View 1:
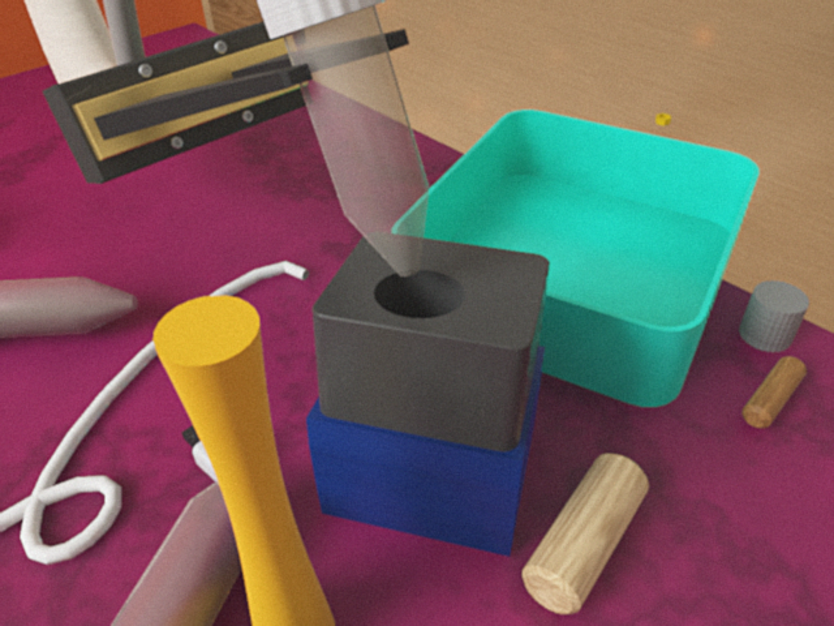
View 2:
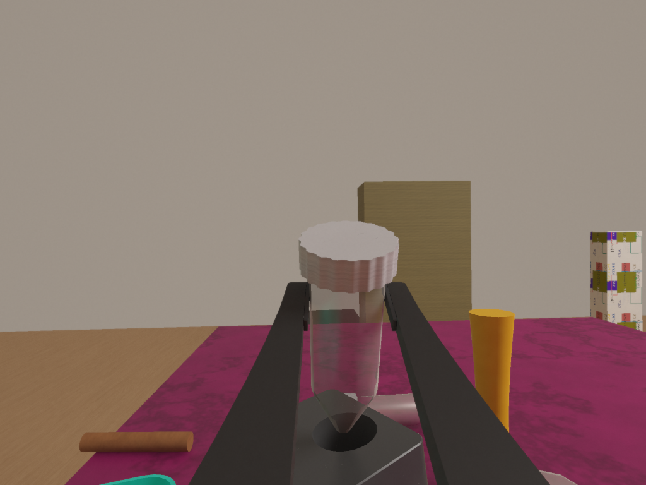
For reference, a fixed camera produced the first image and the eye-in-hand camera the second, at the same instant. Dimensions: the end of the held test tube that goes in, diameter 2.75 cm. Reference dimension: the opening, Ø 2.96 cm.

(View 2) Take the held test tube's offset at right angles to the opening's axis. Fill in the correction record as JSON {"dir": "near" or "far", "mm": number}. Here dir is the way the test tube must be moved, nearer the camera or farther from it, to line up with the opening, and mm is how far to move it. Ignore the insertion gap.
{"dir": "far", "mm": 5.4}
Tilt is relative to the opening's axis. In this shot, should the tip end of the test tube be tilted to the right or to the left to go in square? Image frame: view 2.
It should be tilted to the right.
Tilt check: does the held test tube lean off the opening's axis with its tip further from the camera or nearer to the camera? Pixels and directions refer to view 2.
further
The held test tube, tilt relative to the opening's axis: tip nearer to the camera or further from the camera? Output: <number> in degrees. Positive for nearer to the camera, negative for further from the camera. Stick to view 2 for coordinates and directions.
-19
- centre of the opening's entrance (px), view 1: (419, 292)
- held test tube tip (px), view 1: (409, 271)
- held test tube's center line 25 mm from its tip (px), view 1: (386, 199)
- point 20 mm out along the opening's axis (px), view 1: (420, 237)
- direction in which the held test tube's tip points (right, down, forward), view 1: [0.29, 0.88, 0.39]
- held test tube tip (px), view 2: (342, 426)
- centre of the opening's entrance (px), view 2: (344, 430)
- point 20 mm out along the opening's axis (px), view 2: (338, 388)
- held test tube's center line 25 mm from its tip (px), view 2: (344, 383)
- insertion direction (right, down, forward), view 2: [0.13, 0.99, 0.10]
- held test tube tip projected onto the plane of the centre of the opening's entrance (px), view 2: (344, 437)
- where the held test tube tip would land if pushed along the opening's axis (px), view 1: (409, 285)
